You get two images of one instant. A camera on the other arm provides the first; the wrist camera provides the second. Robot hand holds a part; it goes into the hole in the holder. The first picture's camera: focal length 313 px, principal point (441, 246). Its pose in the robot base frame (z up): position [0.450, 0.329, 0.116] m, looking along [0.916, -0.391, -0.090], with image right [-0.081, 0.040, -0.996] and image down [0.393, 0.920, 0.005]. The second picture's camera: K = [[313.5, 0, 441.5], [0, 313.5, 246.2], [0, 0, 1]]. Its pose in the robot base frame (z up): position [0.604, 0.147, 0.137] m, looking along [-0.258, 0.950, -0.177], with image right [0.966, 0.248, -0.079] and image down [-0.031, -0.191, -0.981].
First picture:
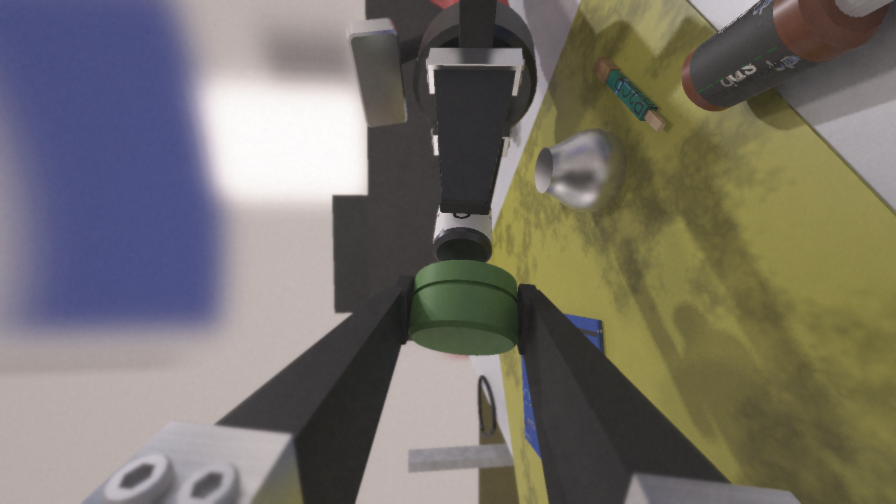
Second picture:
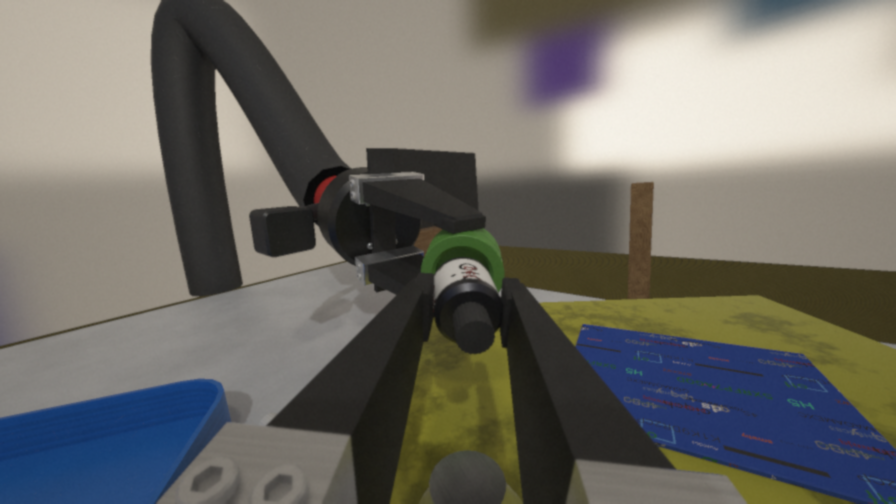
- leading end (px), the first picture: (461, 255)
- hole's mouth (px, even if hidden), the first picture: (465, 284)
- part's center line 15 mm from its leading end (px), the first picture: (463, 230)
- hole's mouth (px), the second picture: (462, 275)
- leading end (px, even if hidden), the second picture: (460, 282)
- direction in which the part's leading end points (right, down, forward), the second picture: [-0.06, -0.33, 0.94]
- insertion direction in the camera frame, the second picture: [0.10, -0.33, 0.94]
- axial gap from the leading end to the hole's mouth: 13.3 mm
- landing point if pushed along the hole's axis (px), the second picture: (461, 270)
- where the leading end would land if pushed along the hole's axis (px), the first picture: (459, 283)
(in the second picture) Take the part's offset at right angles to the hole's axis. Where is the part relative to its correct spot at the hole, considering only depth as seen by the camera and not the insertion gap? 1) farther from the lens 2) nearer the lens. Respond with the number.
2
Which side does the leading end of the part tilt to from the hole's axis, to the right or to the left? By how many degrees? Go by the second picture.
9 degrees left
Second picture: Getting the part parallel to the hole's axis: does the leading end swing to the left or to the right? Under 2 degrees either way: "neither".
right
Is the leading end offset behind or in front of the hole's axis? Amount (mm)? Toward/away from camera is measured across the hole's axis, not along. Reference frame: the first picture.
0.2 mm in front
